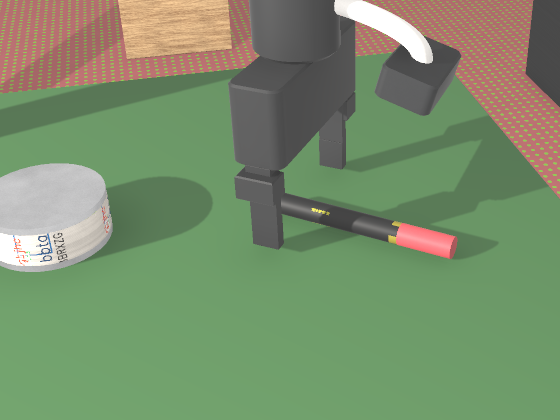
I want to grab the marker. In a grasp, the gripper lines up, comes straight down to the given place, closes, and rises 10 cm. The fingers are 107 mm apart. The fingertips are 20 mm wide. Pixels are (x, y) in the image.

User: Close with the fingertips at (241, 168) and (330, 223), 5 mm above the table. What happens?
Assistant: A finger hits the marker on the way in.
